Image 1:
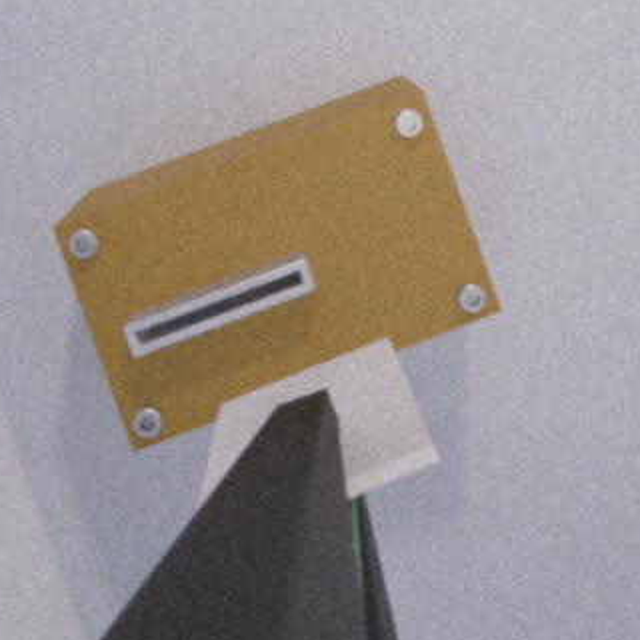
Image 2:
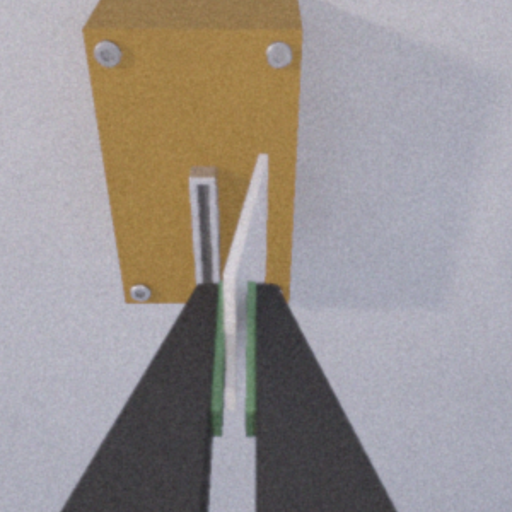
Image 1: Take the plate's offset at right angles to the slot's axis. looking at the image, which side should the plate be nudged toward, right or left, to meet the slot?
left

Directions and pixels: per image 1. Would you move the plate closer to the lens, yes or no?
Yes

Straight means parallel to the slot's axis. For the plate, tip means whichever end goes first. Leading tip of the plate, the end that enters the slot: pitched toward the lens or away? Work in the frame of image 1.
Away
